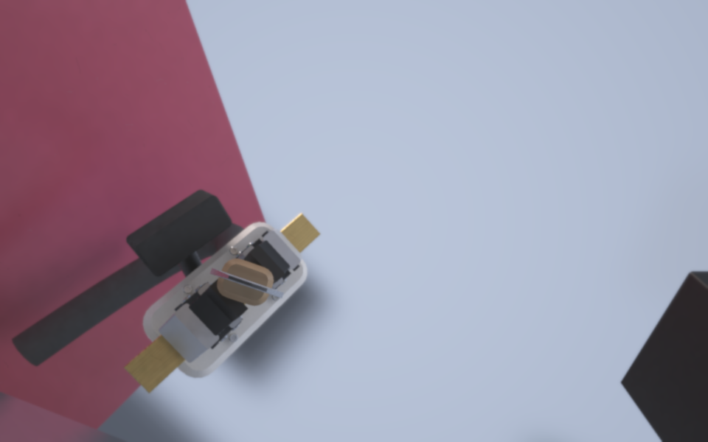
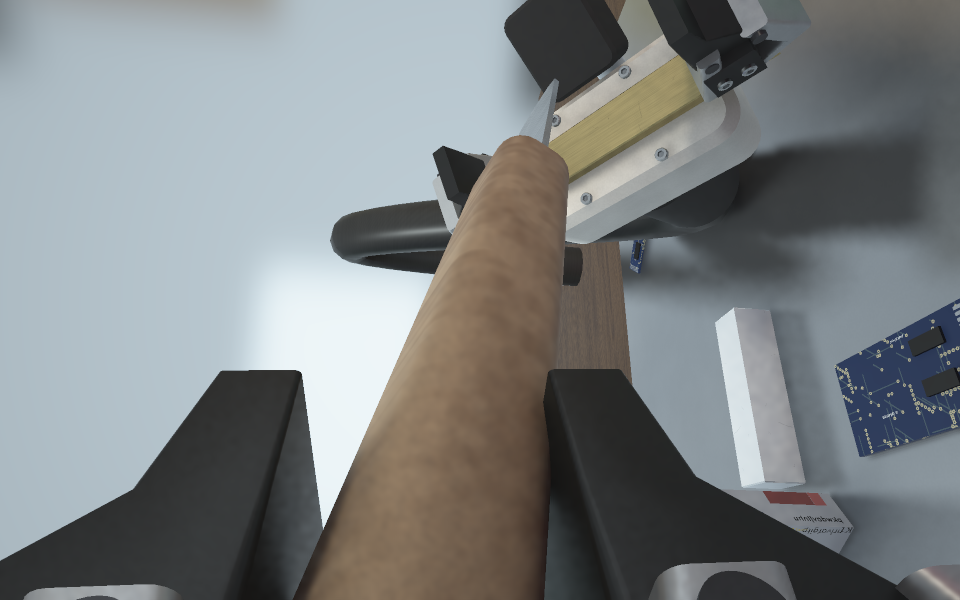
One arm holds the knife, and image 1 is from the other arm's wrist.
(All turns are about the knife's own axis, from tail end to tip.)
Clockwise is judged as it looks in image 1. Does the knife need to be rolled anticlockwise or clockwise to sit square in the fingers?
clockwise
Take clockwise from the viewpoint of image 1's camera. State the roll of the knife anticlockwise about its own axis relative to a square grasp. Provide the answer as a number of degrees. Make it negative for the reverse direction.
+27
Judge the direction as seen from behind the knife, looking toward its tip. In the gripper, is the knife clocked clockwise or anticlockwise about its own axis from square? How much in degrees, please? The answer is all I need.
clockwise, 27 degrees
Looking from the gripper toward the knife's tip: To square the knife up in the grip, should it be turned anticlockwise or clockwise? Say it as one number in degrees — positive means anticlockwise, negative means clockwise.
+27
